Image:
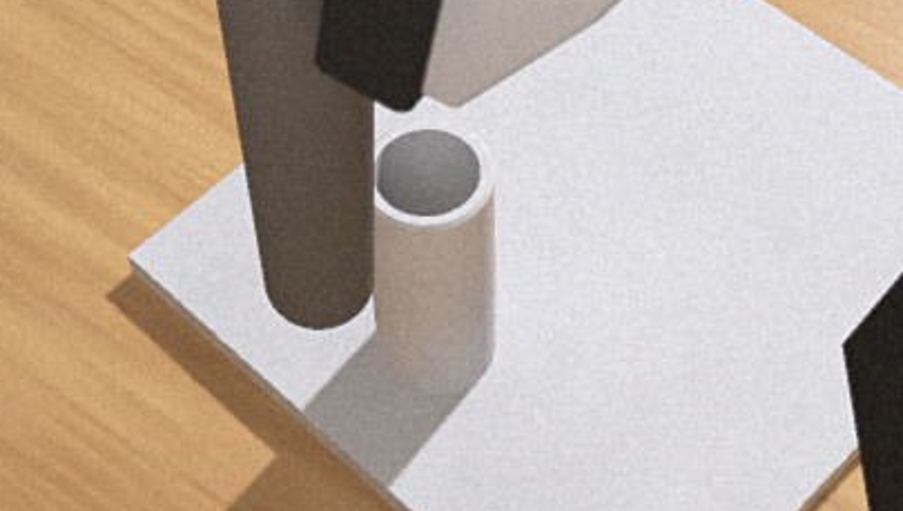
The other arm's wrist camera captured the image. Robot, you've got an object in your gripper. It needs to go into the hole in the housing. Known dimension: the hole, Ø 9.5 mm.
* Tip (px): (319, 277)
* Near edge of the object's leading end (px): (323, 329)
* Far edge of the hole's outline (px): (421, 129)
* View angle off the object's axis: 20 deg
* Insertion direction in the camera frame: [0.05, 0.57, 0.82]
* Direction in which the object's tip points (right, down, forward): [-0.01, 0.39, 0.92]
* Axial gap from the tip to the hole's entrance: 2 mm
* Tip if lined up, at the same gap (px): (426, 157)
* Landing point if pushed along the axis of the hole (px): (321, 291)

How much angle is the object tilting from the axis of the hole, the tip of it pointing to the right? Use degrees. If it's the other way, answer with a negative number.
-2

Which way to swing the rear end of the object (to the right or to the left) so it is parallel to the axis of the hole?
Left

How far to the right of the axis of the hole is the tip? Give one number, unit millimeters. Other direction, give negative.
-10

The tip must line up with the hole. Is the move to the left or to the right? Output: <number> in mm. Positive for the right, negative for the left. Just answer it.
+10

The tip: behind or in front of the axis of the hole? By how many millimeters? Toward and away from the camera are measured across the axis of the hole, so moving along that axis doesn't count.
In front, 11 mm

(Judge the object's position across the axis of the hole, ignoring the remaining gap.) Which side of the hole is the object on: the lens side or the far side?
the lens side

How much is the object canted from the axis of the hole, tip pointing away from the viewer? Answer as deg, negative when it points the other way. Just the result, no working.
+12
